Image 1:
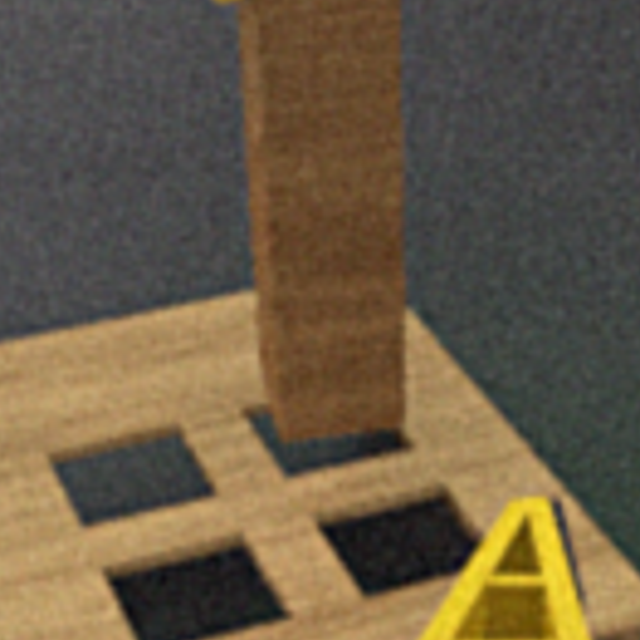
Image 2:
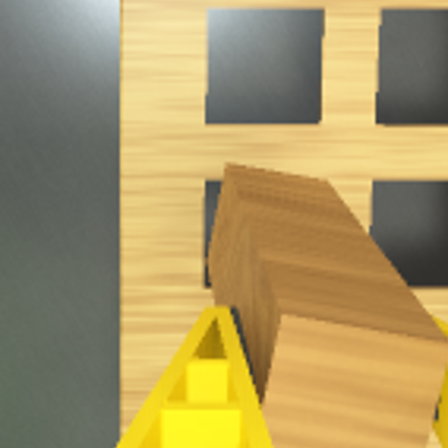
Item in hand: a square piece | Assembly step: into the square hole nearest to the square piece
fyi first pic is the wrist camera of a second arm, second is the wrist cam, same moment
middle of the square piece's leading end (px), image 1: (332, 400)
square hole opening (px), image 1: (326, 428)
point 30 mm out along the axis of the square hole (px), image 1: (320, 235)
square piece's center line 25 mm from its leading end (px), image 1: (325, 236)
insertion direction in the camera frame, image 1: [0.01, 0.84, 0.55]
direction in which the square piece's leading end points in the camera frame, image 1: [0.02, 0.84, 0.55]
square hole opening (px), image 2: (260, 235)
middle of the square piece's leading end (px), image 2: (266, 221)
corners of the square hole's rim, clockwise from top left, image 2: (204, 178), (318, 179), (314, 290), (202, 289)
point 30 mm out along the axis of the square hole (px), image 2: (276, 279)
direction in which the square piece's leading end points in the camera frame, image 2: [0.02, -0.24, 0.97]
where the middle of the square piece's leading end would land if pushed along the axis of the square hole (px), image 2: (263, 213)
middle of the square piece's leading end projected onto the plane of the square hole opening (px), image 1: (333, 442)
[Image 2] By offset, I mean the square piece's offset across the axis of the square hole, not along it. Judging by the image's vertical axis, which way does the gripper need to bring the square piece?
Down
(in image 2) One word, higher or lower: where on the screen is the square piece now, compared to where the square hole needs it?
higher
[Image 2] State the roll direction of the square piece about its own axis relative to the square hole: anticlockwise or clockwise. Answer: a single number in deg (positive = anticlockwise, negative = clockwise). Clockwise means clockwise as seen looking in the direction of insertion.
-10
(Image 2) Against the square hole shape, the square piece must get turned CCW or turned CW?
CCW
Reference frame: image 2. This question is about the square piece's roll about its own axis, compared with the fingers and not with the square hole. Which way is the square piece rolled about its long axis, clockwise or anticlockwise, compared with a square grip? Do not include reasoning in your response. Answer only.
clockwise
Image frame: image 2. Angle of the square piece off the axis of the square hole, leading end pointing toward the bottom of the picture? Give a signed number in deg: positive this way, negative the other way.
0
